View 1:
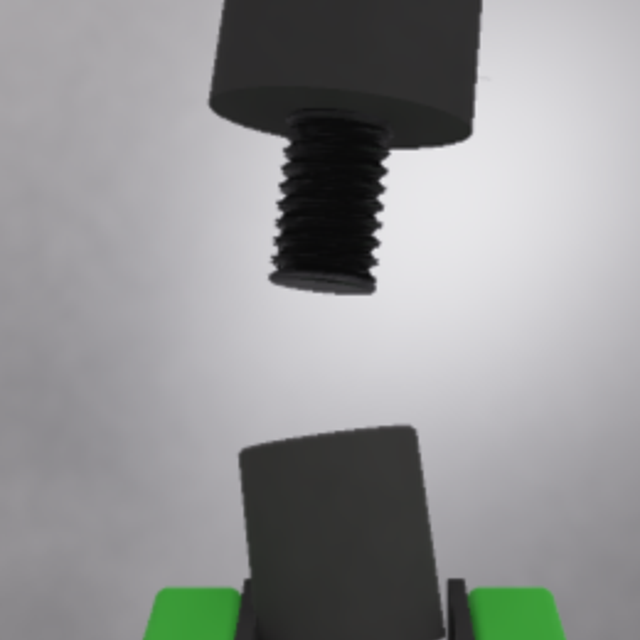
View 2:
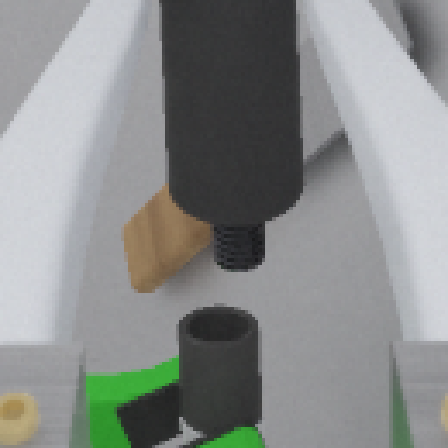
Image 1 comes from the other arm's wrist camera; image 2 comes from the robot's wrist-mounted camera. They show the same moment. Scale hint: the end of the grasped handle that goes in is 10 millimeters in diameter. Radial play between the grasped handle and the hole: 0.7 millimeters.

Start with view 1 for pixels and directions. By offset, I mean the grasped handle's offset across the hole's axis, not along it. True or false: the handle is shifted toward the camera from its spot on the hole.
False
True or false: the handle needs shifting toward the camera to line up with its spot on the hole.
True
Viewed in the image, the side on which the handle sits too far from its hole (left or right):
Right
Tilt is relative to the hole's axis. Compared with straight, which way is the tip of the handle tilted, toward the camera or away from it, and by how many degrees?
Away from the camera, 2°
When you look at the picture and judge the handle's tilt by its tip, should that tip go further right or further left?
The tip should go further right.
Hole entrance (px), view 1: (327, 437)
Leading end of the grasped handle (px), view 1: (321, 287)
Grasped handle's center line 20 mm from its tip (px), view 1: (346, 66)
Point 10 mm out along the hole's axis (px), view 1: (312, 313)
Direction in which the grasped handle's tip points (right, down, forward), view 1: [-0.11, 0.94, -0.33]
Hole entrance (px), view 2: (218, 324)
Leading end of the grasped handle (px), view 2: (239, 255)
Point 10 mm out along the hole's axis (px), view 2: (216, 269)
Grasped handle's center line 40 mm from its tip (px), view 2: (230, 54)
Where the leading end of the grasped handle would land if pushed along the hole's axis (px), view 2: (241, 325)
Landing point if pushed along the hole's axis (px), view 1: (340, 438)
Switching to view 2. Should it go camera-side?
No.
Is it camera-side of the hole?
Yes.
